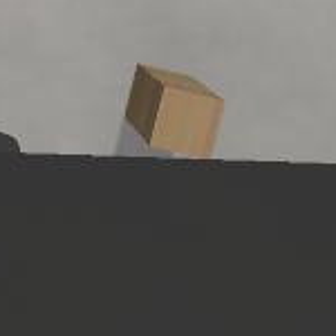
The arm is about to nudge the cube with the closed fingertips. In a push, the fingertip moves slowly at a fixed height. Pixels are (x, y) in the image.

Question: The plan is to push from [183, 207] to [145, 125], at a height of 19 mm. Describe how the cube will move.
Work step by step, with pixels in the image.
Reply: In the image, it goes mostly up.
The center of mass is at [171, 109]. Projected to the push's height, it's at [181, 117].
The push's line passes left of the center of mass.
Pushing up, left of the center of mass, turns it clockwise.
Answer: It slides, and turns clockwise by about 35° (seen from above).
